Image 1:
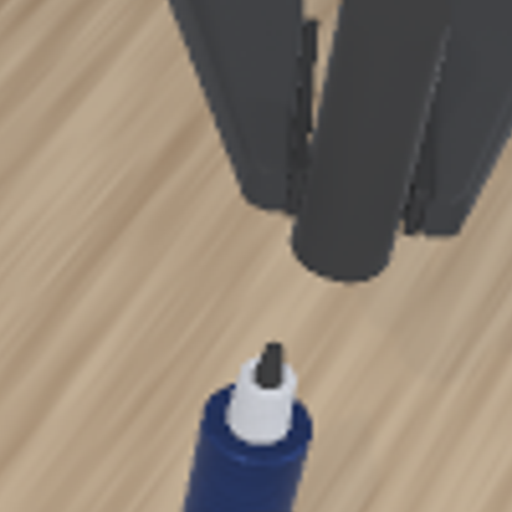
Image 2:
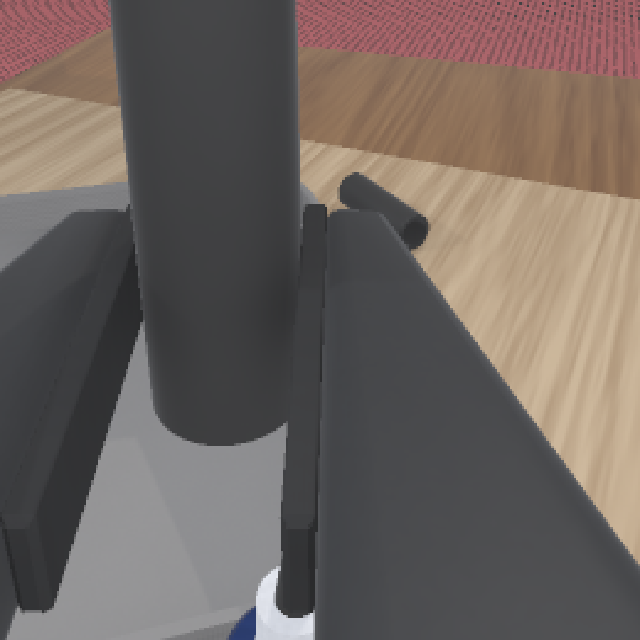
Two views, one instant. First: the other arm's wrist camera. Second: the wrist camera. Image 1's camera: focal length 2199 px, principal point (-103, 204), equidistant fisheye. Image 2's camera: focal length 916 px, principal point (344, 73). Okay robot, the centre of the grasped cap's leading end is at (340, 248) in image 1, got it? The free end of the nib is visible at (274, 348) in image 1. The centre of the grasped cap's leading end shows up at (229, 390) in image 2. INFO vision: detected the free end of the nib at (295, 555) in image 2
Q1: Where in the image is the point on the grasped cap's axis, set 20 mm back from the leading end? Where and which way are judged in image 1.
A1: (370, 119)
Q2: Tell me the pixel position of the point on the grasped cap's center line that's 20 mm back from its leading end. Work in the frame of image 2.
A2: (215, 174)
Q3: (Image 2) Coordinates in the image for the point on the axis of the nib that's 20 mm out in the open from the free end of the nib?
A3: (290, 376)
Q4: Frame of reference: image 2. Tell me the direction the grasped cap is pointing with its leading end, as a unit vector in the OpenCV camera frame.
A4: [0.00, 0.92, 0.40]
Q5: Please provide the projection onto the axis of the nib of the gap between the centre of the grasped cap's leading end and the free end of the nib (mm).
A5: 19
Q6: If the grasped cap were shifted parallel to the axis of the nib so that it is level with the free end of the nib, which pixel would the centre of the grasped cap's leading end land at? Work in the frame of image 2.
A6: (239, 554)
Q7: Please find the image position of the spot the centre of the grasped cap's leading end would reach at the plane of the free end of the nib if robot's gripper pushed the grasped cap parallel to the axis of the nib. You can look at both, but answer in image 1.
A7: (313, 355)
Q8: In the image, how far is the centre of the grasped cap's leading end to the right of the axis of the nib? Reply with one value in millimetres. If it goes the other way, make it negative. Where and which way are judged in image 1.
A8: 5
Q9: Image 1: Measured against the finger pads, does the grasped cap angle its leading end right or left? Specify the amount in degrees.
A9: 0.0°
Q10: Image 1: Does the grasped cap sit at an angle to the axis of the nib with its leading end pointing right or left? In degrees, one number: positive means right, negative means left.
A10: 0.0
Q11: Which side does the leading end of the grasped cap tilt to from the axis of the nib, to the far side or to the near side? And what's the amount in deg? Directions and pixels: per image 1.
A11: 0.6° to the near side
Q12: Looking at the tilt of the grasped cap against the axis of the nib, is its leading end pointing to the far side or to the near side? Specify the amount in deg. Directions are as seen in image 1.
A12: 0.6° to the near side
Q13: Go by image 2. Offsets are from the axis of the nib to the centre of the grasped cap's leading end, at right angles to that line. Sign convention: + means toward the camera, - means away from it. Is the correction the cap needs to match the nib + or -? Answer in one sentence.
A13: The correction is +.
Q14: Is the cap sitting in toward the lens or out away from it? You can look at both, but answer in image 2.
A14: out
